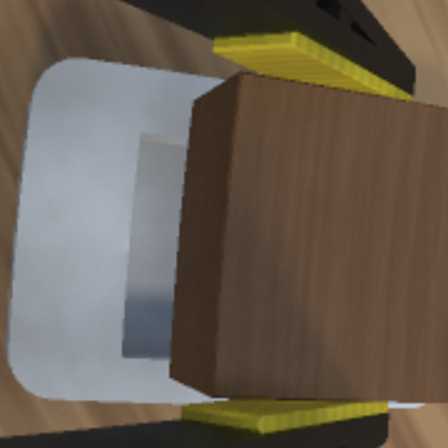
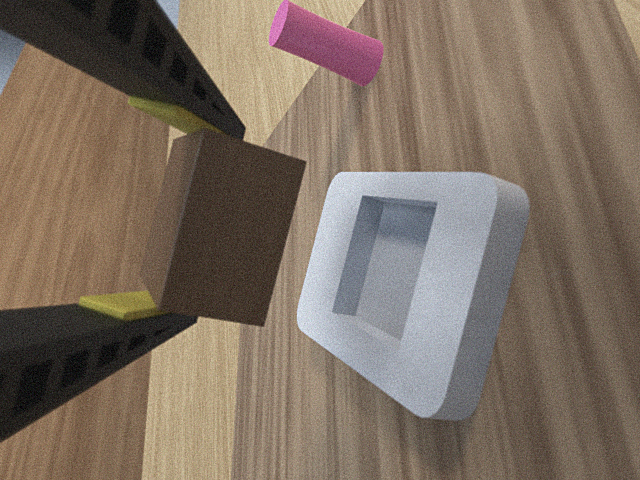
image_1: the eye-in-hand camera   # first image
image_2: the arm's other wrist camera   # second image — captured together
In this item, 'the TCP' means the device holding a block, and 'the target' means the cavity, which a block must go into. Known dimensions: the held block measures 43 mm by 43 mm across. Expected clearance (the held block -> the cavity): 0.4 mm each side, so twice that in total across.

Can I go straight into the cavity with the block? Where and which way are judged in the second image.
Yes. It's lined up and straight, so push it straight in.
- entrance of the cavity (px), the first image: x=234, y=253
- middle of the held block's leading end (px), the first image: x=304, y=250
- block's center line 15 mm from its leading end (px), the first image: x=339, y=248
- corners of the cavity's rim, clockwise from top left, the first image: x=140, y=132, x=341, y=159, x=325, y=366, x=121, y=357
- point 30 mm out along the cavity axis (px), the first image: x=281, y=251
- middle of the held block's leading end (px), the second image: x=259, y=235
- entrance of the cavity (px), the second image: x=378, y=263
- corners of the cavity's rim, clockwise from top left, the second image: x=362, y=195, x=438, y=201, x=398, y=350, x=331, y=312
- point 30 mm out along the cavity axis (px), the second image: x=295, y=243
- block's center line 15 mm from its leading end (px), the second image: x=209, y=222
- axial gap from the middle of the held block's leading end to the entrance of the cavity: 41.7 mm
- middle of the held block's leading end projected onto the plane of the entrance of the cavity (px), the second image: x=378, y=263
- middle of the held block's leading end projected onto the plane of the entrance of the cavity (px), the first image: x=234, y=253
